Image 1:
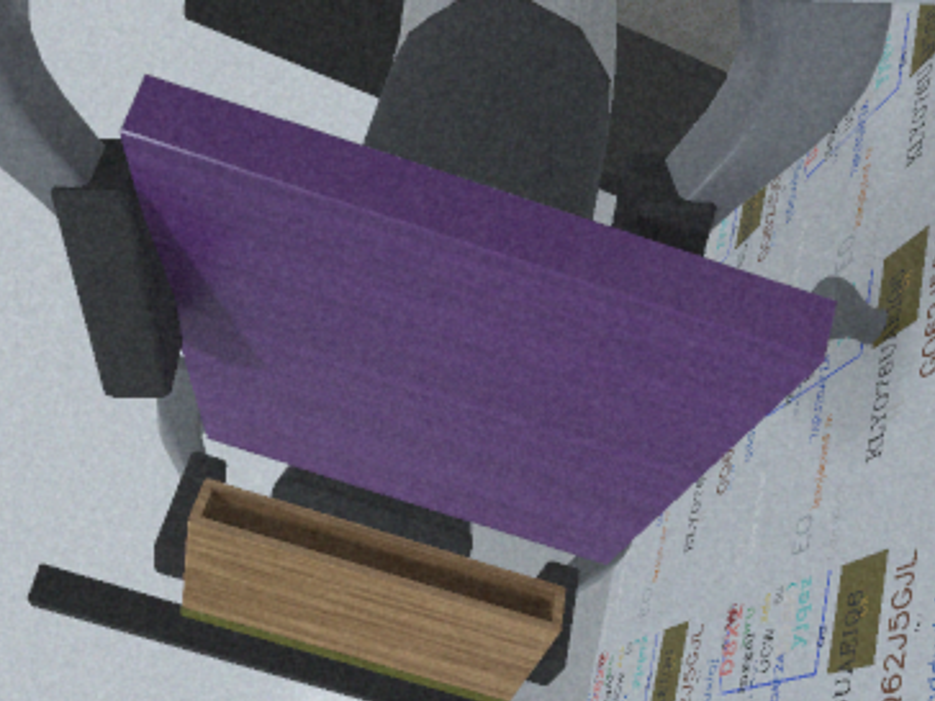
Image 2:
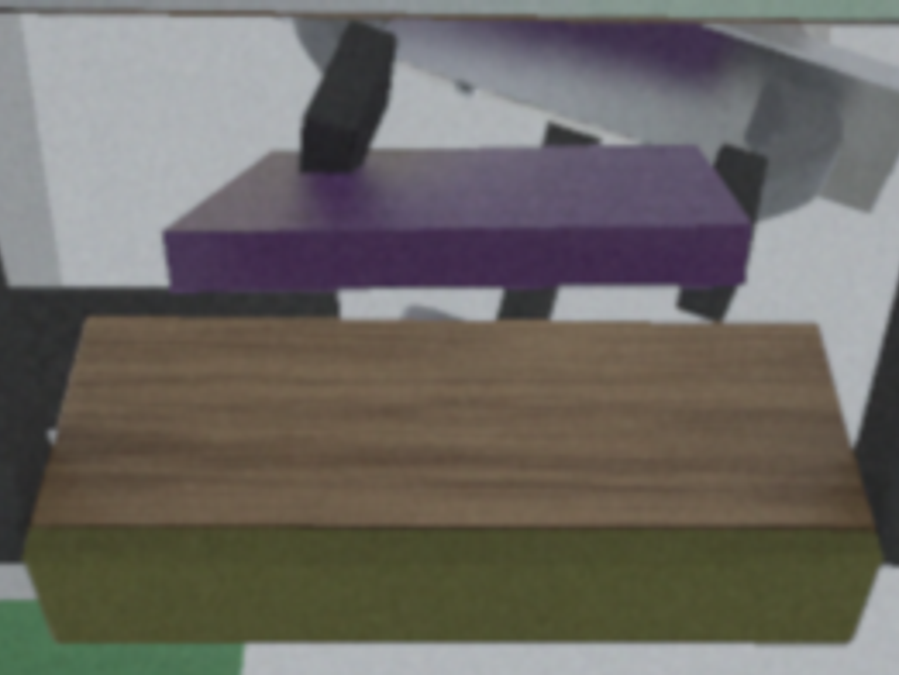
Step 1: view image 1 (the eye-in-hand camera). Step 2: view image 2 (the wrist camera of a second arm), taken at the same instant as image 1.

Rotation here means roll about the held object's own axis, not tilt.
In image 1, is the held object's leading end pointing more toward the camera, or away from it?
Away
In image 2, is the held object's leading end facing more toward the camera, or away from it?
Toward
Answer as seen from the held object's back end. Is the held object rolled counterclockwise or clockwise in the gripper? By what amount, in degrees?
17° clockwise
